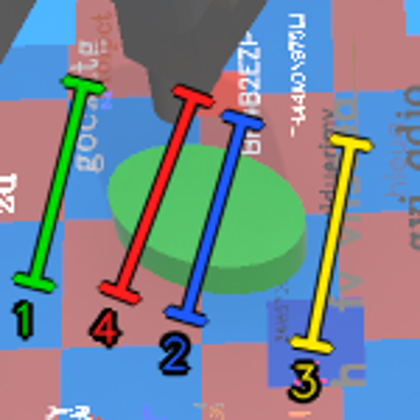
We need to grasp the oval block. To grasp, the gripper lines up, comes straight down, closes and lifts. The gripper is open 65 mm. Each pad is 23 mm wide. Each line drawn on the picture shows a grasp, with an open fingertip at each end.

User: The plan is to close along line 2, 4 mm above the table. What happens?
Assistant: It's held firmly, and lifts cleanly.
